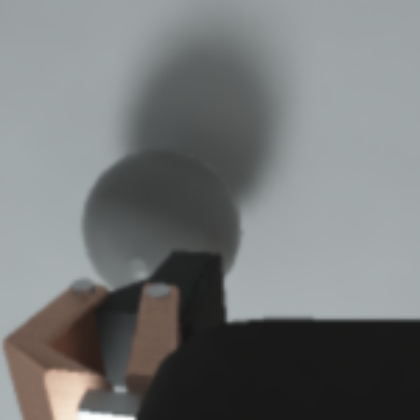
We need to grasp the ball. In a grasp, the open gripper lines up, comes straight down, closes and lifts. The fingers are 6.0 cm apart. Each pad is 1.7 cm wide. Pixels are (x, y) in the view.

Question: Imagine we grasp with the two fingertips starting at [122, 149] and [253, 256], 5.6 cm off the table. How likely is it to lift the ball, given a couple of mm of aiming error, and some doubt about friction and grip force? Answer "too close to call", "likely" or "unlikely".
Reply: unlikely
